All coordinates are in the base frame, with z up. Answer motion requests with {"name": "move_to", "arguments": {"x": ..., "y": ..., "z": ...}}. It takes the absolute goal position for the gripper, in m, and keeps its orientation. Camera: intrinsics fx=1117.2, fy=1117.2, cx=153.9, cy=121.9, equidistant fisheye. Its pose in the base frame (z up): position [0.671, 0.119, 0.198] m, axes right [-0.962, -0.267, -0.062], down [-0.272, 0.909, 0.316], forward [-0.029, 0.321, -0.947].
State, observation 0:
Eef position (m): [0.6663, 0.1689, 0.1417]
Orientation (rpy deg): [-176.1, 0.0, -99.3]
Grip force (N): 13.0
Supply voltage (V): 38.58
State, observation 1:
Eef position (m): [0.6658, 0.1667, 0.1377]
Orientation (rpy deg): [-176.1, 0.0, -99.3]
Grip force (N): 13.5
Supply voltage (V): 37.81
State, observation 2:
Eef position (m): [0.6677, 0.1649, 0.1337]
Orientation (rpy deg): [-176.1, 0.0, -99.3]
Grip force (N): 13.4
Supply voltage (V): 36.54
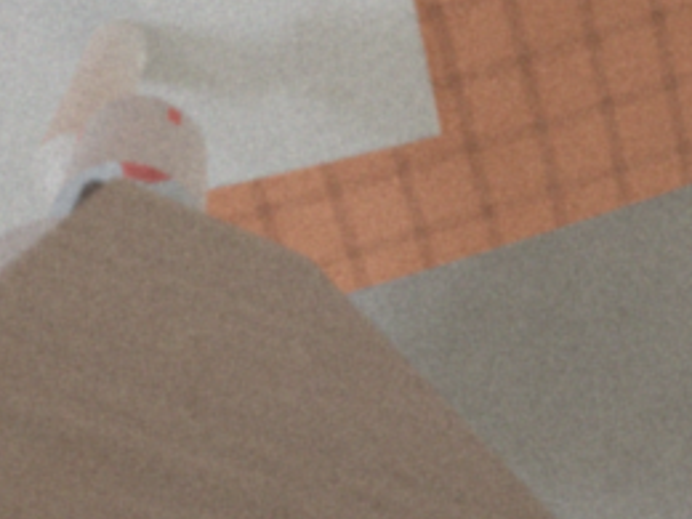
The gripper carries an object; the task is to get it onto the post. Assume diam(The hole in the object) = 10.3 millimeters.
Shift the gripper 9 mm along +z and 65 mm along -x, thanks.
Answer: {"name": "move_to", "arguments": {"x": 0.6027, "y": 0.1649, "z": 0.1427}}
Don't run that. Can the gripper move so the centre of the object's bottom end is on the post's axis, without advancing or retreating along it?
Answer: {"name": "move_to", "arguments": {"x": 0.6750, "y": 0.1705, "z": 0.1337}}
